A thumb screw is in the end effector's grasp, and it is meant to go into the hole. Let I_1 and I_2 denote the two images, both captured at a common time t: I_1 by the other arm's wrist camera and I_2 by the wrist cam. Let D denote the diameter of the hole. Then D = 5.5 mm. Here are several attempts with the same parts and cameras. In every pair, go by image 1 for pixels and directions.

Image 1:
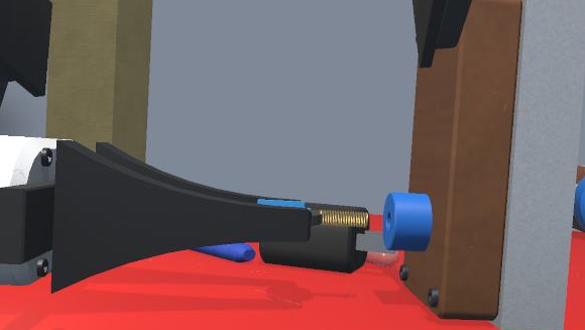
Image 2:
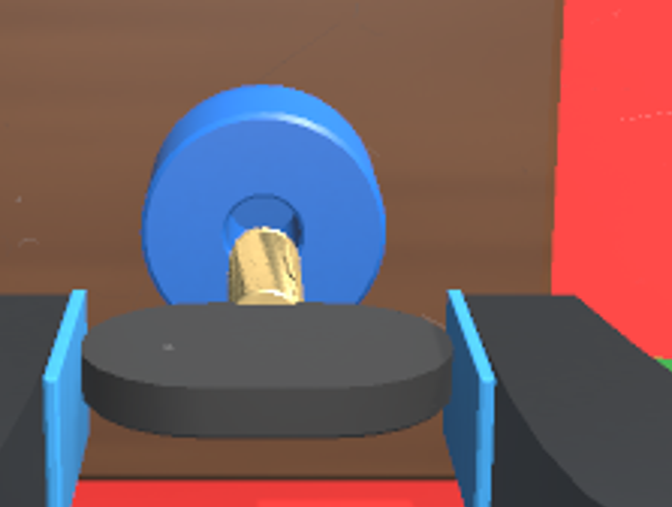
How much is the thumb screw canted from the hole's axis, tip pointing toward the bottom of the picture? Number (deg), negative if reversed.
0

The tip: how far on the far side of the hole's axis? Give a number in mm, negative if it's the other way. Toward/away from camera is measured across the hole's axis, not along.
0.0
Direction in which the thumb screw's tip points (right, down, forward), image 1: [0.99, 0.06, 0.11]

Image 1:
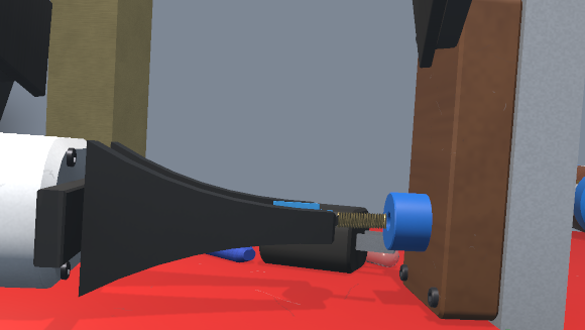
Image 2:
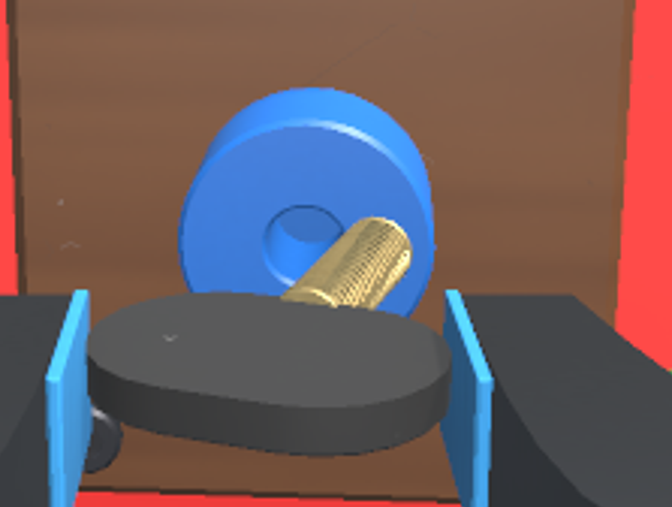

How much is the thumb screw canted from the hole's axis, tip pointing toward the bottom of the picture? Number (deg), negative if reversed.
-1

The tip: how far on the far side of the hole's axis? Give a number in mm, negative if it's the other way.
-5.2
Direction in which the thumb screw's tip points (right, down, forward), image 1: [0.98, 0.02, -0.19]
